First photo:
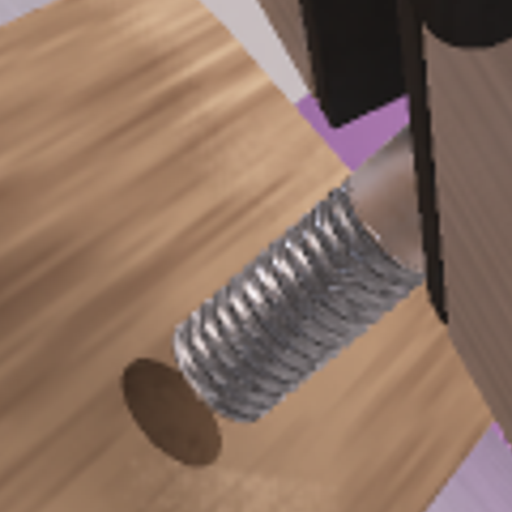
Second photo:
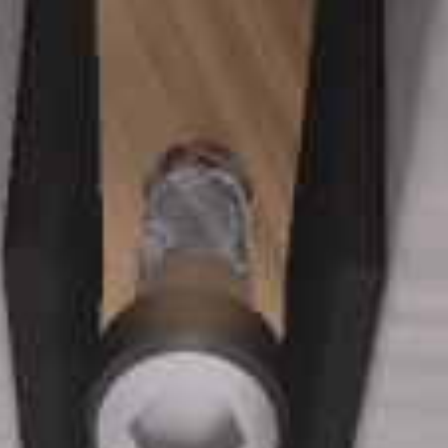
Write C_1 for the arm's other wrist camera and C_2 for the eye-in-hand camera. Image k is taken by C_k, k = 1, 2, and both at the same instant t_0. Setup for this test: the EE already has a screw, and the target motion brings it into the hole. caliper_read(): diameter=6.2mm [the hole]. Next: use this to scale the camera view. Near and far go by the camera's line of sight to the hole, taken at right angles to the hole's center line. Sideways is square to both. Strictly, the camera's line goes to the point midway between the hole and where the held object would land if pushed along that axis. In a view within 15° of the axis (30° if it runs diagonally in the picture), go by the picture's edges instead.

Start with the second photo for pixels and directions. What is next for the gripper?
It's lined up and straight, so guide it straight in.
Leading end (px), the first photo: (216, 374)
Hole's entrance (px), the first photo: (172, 412)
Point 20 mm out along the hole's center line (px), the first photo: (470, 160)
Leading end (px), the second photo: (196, 213)
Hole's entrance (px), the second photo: (197, 192)
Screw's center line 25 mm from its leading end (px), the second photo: (187, 418)
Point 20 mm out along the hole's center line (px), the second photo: (189, 342)
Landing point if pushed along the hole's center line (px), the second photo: (197, 192)
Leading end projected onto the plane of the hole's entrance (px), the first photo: (172, 412)
